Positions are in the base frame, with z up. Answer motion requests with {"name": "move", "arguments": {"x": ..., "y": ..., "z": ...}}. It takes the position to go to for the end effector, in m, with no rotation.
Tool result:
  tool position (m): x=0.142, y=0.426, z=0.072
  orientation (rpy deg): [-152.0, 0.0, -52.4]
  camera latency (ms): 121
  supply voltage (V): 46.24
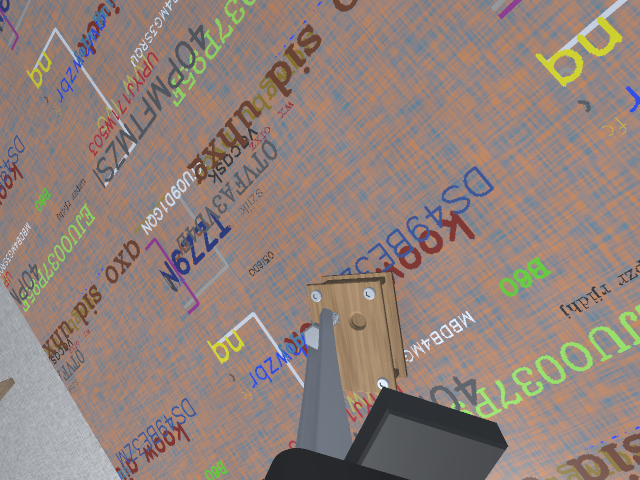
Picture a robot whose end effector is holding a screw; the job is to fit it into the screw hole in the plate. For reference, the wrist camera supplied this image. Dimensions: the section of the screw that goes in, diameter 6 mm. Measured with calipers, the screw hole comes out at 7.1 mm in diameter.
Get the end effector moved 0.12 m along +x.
{"name": "move", "arguments": {"x": 0.262, "y": 0.426, "z": 0.072}}

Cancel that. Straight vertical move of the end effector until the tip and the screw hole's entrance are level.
{"name": "move", "arguments": {"x": 0.142, "y": 0.426, "z": 0.068}}
